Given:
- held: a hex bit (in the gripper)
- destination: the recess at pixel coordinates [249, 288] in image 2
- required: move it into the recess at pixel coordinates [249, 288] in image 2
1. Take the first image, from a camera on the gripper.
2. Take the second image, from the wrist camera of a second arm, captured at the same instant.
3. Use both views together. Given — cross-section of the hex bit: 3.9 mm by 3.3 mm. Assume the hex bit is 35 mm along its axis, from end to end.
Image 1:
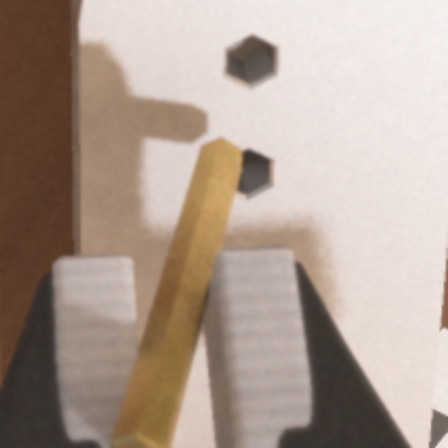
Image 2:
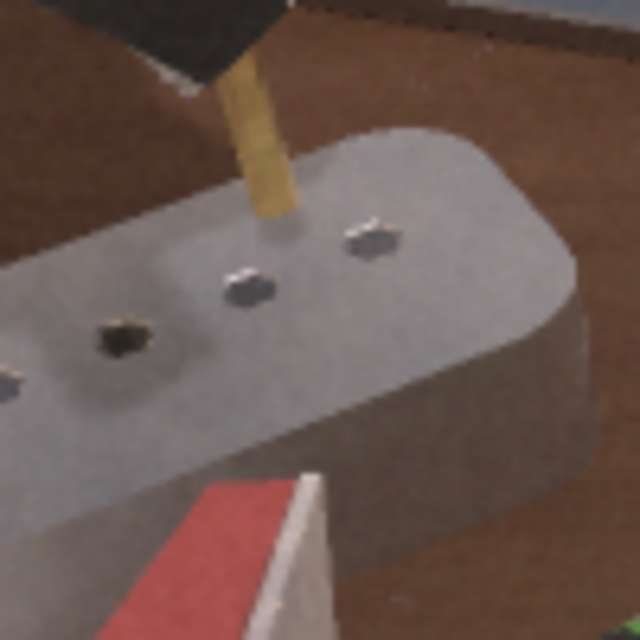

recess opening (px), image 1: [247, 174]
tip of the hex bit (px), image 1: [221, 155]
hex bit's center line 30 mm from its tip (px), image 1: [153, 400]
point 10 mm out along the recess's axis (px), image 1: [265, 243]
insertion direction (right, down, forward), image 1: [-0.10, -0.37, 0.92]
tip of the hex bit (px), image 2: [278, 209]
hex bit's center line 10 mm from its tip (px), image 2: [244, 94]
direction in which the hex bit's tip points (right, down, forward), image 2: [0.19, 0.88, 0.44]
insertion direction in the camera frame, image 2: [0.06, 0.76, 0.65]
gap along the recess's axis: 4 mm
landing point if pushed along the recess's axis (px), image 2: [287, 250]
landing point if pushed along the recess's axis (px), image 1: [215, 129]
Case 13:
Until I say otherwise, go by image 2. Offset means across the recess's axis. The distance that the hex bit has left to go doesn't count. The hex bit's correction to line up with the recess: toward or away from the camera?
Toward
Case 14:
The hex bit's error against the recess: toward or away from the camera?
Away
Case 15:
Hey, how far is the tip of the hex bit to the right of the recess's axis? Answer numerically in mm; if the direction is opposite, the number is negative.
+4
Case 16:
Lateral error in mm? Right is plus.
4 mm
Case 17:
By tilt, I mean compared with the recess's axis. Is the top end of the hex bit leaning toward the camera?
No
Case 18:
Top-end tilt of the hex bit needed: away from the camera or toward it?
The top end needs tilting 15° toward the camera.
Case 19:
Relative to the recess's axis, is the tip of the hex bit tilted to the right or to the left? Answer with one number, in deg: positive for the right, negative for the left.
+4
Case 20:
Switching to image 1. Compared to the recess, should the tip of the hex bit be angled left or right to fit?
Left.
